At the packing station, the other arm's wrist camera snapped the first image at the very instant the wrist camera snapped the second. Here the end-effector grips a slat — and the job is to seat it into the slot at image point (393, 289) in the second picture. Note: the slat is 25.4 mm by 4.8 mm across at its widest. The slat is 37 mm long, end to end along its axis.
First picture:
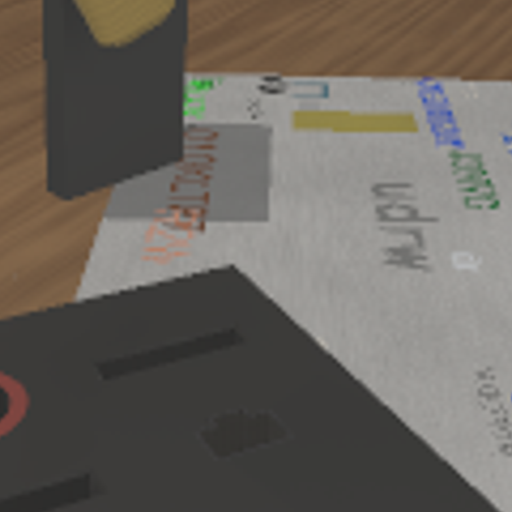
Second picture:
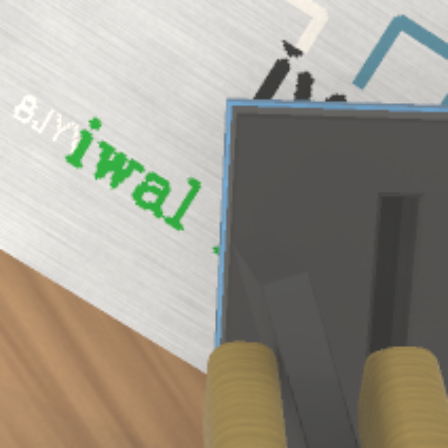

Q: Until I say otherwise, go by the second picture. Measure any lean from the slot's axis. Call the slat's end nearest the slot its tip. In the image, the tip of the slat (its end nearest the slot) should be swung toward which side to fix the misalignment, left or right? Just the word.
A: right
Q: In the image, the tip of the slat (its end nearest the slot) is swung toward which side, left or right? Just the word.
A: left
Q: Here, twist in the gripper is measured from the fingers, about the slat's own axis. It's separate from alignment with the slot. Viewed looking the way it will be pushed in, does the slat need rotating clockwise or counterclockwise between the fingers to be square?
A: clockwise
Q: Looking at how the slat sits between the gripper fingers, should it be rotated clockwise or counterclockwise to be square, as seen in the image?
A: Clockwise
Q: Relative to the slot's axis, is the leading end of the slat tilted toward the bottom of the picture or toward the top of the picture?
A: Down
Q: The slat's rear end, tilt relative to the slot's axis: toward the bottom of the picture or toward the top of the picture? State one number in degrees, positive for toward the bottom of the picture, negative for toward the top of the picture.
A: -2
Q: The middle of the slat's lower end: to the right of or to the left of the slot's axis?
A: Left
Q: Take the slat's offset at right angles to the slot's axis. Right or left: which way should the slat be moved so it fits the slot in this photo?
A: right
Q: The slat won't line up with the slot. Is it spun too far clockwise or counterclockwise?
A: It's spun 19° too far counterclockwise.
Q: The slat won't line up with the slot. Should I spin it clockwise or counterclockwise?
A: Spin it 19° clockwise.
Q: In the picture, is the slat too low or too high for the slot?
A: It's too low in the picture.
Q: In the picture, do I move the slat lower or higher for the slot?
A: Move it higher in the picture.
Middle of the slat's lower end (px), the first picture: (117, 176)
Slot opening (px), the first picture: (172, 350)
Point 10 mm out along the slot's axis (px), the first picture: (170, 298)
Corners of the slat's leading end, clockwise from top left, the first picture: (46, 192), (163, 152), (182, 161), (66, 202)
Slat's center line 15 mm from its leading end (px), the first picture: (117, 91)
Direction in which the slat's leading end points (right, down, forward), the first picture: [-0.07, 0.88, 0.48]
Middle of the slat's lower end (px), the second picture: (279, 334)
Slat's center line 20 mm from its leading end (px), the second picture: (298, 366)
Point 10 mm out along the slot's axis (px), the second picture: (404, 303)
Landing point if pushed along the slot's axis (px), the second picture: (267, 296)
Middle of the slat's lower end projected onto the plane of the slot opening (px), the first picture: (123, 305)
